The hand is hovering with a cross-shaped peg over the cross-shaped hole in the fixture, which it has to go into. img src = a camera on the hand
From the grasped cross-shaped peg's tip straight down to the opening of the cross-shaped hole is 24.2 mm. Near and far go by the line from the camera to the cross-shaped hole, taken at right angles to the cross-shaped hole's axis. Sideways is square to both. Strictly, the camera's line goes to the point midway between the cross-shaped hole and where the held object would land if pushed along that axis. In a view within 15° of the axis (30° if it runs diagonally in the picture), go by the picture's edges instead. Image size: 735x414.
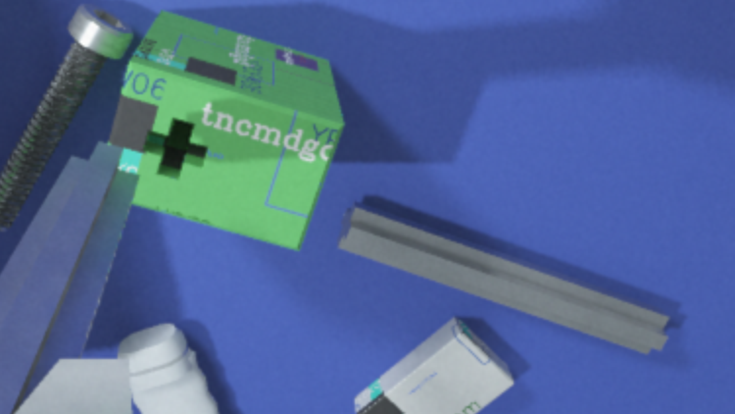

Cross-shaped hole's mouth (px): (175, 149)
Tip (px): (103, 177)
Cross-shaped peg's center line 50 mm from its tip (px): (45, 303)
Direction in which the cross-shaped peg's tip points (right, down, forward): [-0.02, -0.28, 0.96]
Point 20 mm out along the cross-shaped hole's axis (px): (165, 185)
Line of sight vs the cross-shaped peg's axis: 21°
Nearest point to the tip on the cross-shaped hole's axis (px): (162, 194)
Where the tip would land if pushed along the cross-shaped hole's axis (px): (123, 134)

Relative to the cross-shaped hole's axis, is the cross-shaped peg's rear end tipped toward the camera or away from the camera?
Toward

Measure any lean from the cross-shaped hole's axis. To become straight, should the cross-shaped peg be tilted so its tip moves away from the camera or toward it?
It should be tilted so its tip moves toward the camera.
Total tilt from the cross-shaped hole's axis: 3°
